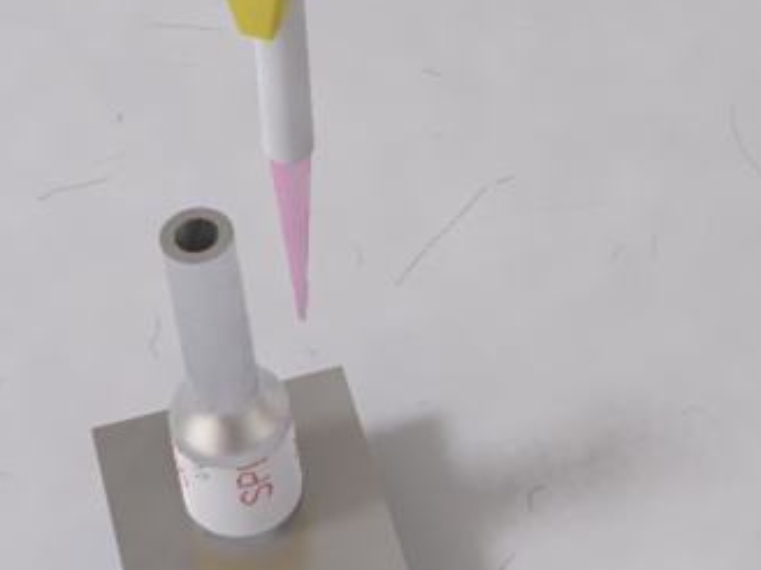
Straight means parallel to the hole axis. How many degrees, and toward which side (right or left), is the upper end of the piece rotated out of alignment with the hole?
2° to the right

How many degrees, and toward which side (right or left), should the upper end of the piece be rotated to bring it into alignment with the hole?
2° to the left

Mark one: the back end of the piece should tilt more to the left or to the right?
left

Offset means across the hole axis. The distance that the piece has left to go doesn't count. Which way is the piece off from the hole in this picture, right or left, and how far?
Right, 18 mm

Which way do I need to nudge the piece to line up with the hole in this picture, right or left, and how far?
Left, 18 mm

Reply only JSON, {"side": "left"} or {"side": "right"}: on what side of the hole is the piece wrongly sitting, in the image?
{"side": "right"}

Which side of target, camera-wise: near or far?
Near.
